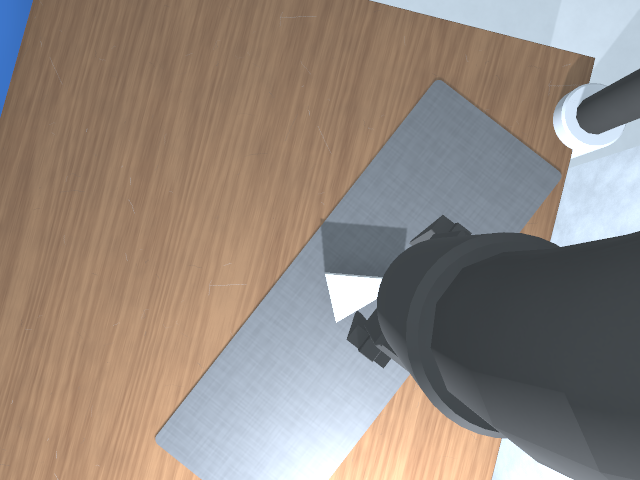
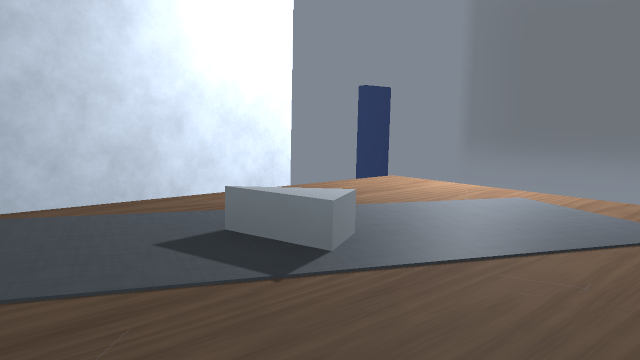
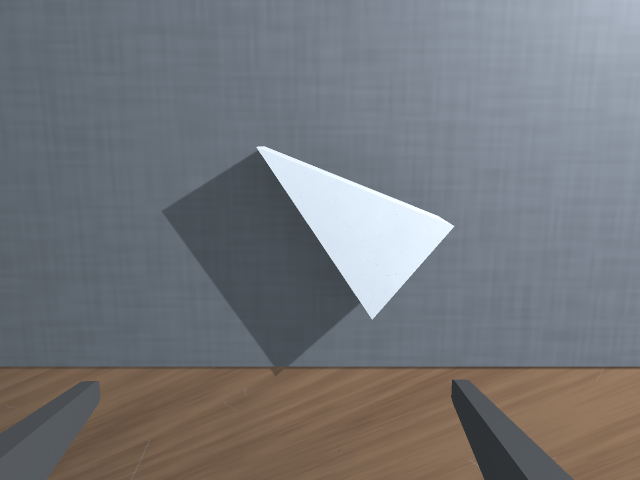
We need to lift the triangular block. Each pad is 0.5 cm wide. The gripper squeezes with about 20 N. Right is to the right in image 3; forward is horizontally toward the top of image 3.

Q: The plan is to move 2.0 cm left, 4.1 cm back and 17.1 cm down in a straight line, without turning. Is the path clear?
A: Yes.
